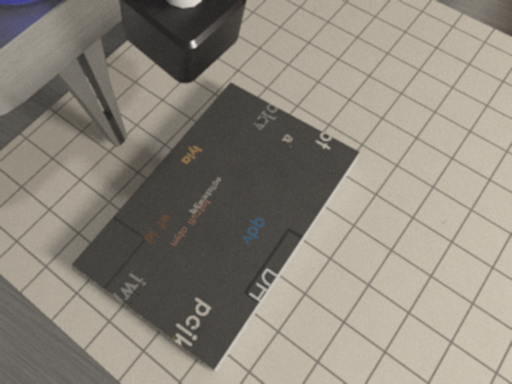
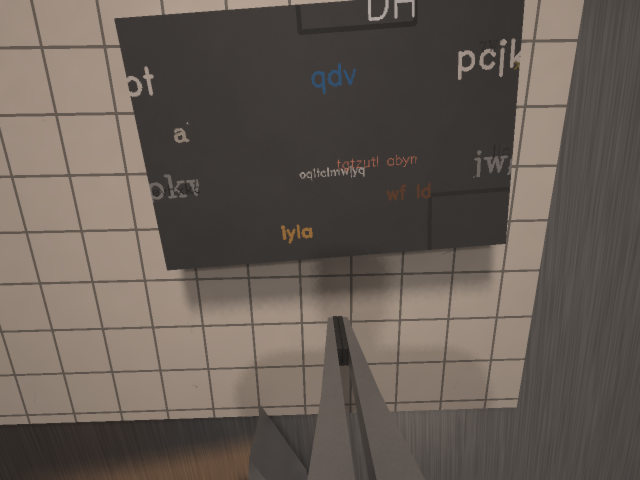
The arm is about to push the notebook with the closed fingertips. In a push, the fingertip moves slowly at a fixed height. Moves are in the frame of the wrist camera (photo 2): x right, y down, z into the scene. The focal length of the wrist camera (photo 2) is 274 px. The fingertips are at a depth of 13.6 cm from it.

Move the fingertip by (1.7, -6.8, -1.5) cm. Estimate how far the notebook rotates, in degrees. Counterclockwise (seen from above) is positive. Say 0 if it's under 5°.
16

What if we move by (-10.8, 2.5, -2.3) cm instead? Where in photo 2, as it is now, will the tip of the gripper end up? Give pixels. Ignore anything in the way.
(79, 402)

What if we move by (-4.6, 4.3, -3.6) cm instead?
(218, 470)
